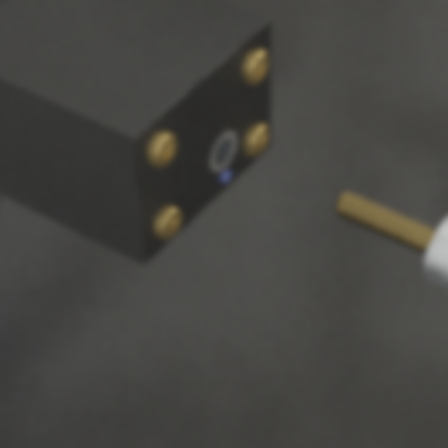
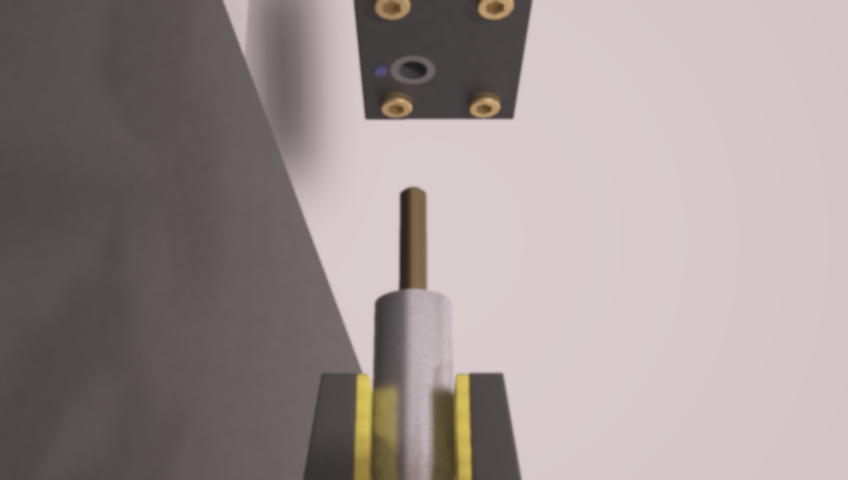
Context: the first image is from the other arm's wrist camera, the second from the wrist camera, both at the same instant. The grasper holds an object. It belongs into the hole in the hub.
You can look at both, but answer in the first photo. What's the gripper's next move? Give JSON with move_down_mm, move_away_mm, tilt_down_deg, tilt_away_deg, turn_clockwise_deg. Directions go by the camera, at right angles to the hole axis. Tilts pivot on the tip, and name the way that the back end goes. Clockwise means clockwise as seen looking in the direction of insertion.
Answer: {"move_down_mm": 0.1, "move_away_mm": 0.0, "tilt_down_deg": 0, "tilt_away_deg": 0, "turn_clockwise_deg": 0}

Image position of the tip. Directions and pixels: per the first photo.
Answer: (340, 202)

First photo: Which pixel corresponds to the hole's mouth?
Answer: (223, 151)

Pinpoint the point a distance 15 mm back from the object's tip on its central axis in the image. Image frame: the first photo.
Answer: (424, 239)

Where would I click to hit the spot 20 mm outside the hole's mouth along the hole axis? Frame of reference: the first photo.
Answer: (328, 198)

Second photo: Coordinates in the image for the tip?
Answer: (413, 191)

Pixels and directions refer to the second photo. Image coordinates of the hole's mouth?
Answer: (412, 70)

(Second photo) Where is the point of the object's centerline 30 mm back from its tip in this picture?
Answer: (413, 389)

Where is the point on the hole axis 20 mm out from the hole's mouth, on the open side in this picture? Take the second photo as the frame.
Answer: (412, 178)

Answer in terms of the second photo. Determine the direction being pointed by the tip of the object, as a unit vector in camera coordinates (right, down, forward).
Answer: [0.00, -0.89, 0.46]

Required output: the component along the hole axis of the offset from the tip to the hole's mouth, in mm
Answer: 22.1 mm

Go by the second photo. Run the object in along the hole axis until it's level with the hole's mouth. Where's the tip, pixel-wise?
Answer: (413, 70)

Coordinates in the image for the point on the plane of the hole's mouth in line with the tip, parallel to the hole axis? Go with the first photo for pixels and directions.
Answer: (223, 151)
